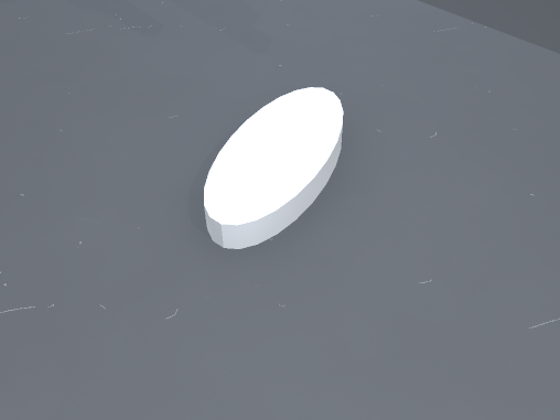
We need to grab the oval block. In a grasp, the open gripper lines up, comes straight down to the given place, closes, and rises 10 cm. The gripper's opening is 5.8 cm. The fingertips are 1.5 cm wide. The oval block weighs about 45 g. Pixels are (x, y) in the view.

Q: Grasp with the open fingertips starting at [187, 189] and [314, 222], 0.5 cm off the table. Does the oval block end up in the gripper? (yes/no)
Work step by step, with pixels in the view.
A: Way in: clear.
The fingers overlap it by 0.8 cm from their tips.
Width at the pads: 4.0 cm
Once gripped, the pads press on it about 10° from head-on.
Weight: about 45 g
Center of mass: [278, 159], 3.1 cm horizontally from the middle of where it's gripped
The pads can hold that.
Answer: yes
